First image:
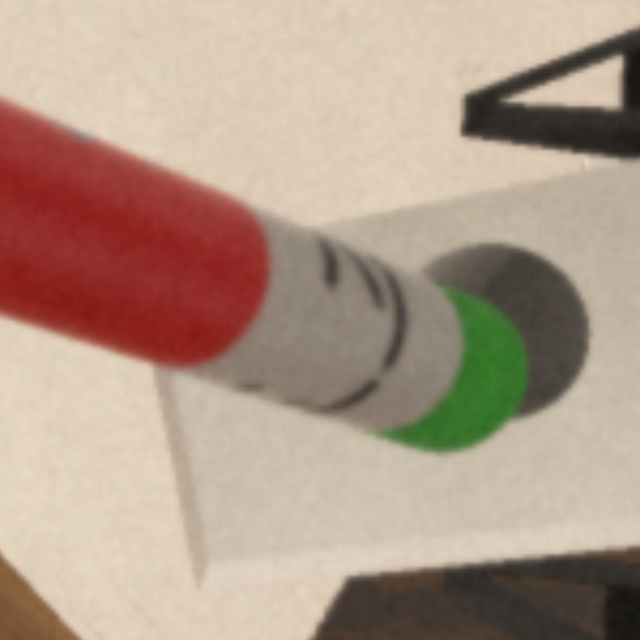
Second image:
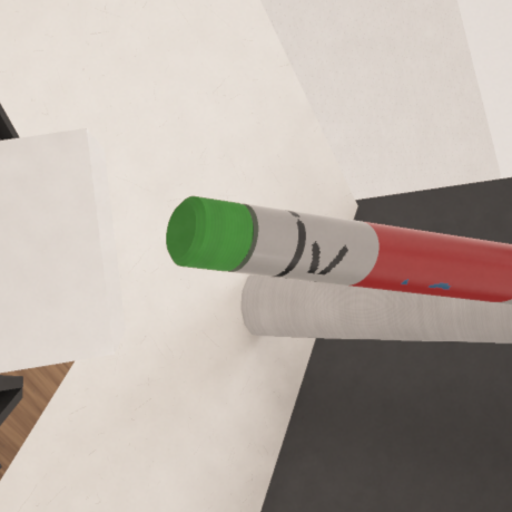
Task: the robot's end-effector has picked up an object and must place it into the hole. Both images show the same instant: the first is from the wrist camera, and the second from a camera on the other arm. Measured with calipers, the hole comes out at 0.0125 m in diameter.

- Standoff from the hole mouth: 1.32 cm
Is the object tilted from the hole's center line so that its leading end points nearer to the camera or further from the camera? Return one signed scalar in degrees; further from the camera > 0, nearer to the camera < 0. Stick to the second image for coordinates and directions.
-12
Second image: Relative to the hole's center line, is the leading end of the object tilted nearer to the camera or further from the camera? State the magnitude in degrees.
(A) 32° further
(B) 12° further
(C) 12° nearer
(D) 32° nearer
C
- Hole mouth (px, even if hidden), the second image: (93, 261)
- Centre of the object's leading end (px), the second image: (180, 230)
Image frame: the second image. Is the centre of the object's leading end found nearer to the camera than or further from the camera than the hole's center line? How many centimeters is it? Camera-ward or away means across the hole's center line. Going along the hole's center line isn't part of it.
0.04 cm nearer
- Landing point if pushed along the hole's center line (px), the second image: (91, 244)
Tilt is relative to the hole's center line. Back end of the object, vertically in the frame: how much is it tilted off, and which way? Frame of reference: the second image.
14°, down
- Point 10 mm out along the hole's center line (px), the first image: (453, 338)
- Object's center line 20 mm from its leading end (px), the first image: (287, 315)
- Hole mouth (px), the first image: (489, 333)
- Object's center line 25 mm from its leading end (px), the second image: (320, 249)
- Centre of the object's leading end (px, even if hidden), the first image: (452, 376)
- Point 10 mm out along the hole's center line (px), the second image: (159, 250)
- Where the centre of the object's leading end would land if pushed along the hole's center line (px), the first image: (499, 367)
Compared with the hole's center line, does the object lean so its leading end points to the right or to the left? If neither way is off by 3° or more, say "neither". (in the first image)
Right
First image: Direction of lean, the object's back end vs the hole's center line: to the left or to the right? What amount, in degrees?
13° left
